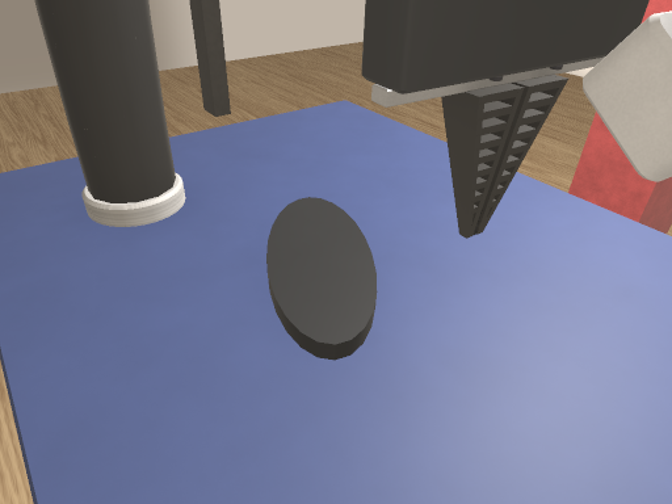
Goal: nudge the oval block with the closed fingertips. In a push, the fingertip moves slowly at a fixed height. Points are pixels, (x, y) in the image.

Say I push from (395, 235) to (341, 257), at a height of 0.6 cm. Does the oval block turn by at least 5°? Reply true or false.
false
